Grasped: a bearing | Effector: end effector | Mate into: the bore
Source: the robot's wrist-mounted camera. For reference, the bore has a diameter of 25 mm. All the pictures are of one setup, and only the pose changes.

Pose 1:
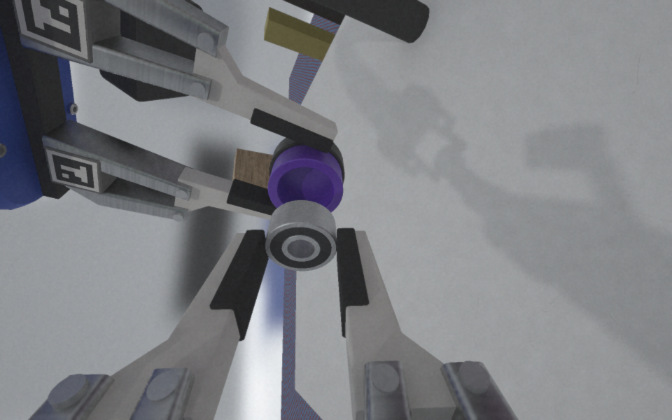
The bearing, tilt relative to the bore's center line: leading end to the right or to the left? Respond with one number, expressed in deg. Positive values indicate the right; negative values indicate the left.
0

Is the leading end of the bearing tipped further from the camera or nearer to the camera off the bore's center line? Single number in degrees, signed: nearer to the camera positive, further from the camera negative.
0

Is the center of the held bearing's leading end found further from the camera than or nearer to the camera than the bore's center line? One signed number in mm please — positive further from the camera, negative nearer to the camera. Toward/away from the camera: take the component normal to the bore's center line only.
0.0

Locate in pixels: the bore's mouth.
(305, 192)

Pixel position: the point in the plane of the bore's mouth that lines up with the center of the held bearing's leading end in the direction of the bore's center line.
(305, 192)

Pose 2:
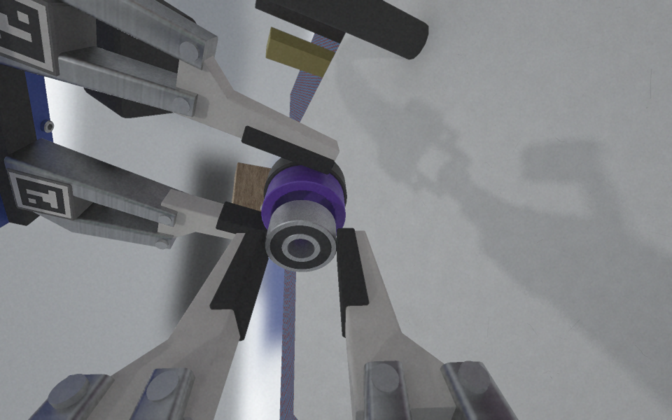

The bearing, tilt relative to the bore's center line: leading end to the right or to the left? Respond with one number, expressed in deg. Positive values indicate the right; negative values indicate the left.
0

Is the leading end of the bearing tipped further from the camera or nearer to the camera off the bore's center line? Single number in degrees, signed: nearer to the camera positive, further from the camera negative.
0

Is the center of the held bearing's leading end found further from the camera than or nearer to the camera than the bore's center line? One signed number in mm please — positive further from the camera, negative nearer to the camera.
0.0

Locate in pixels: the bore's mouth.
(303, 217)

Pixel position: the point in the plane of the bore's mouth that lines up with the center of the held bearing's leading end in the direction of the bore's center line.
(303, 217)

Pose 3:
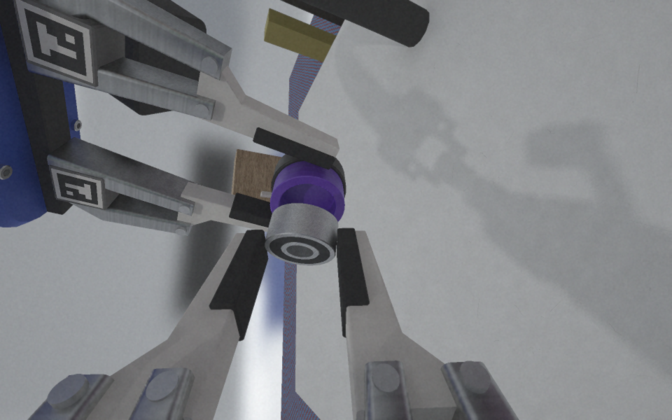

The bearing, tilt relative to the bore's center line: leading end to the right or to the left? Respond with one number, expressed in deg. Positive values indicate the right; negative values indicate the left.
5

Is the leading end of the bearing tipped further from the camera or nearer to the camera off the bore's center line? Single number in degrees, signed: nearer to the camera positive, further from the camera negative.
17

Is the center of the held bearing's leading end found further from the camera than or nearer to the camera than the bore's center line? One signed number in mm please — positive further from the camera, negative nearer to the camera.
-8.0

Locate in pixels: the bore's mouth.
(307, 207)

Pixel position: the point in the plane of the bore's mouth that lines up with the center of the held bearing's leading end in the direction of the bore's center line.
(307, 193)

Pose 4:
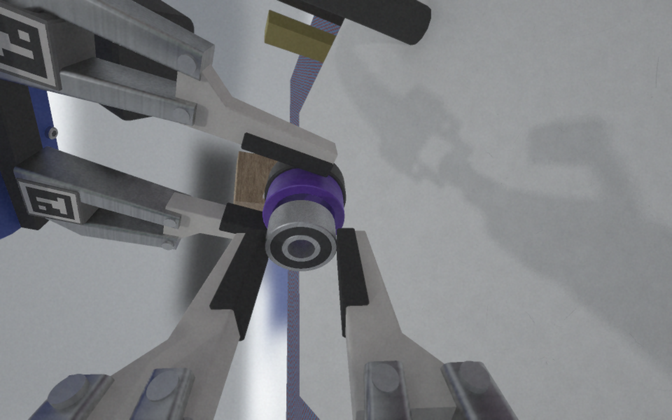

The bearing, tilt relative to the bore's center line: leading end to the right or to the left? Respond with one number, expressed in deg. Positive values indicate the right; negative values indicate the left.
-2

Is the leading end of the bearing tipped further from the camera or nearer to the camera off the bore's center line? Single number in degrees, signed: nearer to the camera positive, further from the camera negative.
0

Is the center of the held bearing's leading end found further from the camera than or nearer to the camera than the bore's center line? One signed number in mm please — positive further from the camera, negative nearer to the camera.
-3.0

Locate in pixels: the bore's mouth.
(304, 219)

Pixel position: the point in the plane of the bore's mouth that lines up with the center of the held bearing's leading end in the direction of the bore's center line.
(303, 213)

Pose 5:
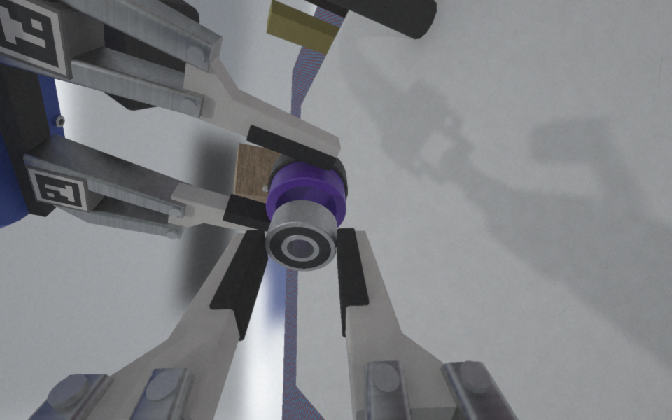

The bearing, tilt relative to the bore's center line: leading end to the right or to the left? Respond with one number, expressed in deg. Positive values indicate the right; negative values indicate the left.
4

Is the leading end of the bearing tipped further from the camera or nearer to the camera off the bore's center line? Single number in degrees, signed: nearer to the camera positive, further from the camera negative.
-1

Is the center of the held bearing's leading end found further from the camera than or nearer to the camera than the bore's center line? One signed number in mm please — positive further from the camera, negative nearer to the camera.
-2.2

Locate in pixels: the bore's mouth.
(306, 211)

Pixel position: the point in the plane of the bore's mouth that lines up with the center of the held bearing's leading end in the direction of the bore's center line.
(306, 207)

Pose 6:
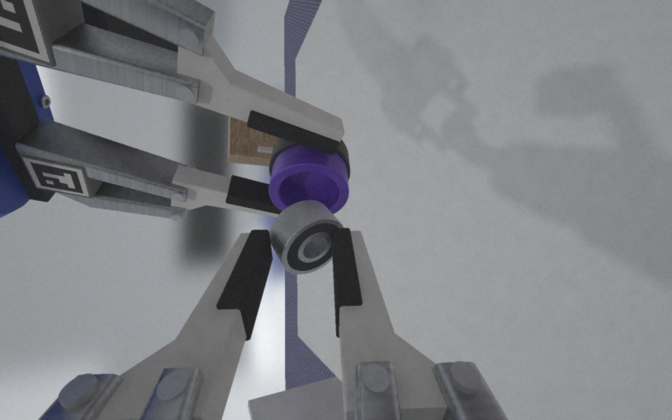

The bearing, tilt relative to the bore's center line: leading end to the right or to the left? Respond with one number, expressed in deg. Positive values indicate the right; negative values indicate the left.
-28

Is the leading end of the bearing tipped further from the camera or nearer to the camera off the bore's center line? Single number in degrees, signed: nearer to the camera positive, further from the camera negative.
-14

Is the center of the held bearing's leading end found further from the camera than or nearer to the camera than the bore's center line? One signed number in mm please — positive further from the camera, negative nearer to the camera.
0.4

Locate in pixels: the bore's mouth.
(309, 195)

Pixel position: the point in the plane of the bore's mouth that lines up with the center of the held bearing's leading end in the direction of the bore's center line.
(303, 195)

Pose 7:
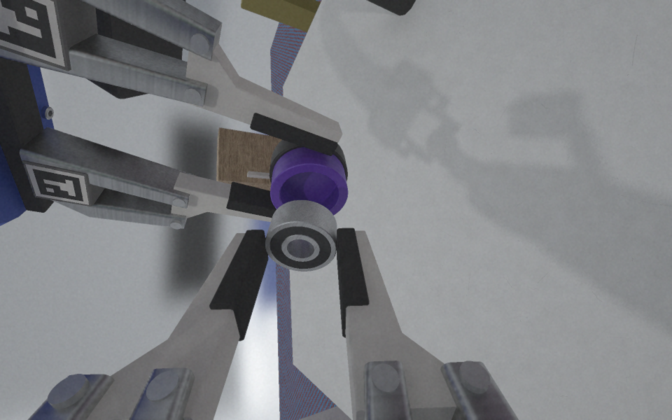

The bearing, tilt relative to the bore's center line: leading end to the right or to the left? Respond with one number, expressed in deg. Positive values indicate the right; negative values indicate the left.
7

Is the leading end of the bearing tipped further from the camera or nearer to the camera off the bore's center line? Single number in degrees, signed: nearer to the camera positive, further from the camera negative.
-6

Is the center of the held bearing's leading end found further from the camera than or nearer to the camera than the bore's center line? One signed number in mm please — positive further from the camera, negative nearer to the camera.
-0.5

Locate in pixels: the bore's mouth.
(309, 196)

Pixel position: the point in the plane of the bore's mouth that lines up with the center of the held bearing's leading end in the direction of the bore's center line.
(304, 195)
